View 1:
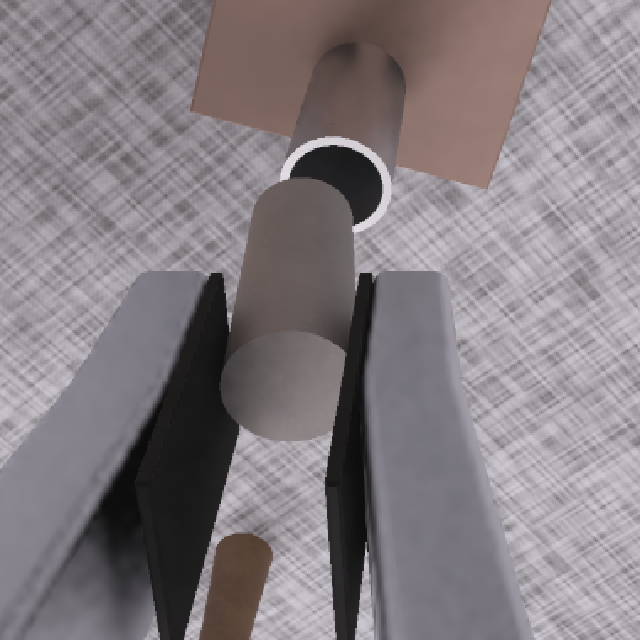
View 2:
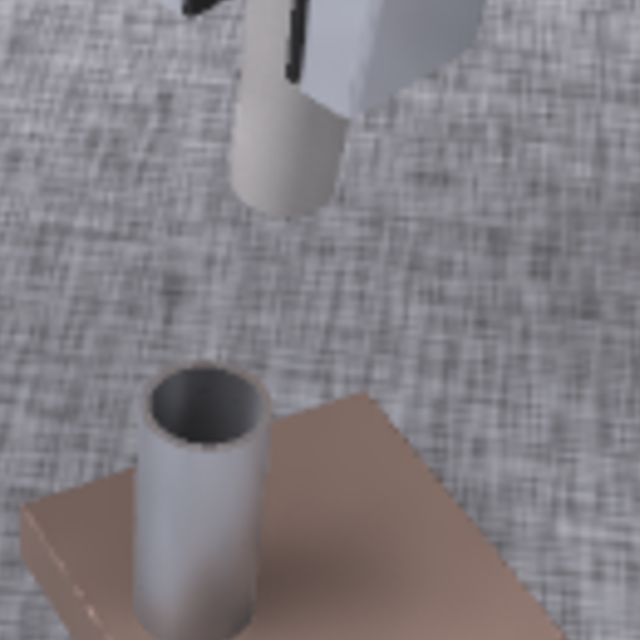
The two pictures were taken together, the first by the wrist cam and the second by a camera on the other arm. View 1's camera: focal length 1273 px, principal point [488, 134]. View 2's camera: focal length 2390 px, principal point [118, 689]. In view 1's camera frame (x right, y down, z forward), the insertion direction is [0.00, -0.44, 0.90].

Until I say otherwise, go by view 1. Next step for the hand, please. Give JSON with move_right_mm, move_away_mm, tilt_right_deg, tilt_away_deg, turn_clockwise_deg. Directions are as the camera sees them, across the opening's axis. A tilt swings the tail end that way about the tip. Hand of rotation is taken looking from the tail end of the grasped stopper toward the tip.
{"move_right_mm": 3.6, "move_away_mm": 11.4, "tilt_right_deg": -5, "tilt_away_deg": 0, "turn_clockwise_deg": 0}
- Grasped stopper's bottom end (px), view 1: [302, 221]
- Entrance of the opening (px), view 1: [335, 187]
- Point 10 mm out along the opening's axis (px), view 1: [328, 218]
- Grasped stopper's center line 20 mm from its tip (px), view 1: [296, 306]
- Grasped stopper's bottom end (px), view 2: [282, 179]
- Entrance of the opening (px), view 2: [206, 405]
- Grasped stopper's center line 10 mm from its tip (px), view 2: [292, 118]
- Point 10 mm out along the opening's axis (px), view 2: [210, 349]
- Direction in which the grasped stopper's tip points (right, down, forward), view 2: [-0.07, 0.58, 0.81]
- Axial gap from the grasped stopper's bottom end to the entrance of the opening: 31 mm
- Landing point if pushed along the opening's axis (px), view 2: [265, 363]
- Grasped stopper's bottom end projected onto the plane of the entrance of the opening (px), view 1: [328, 120]
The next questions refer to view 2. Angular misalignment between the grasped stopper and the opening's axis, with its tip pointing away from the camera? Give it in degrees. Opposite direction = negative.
+4
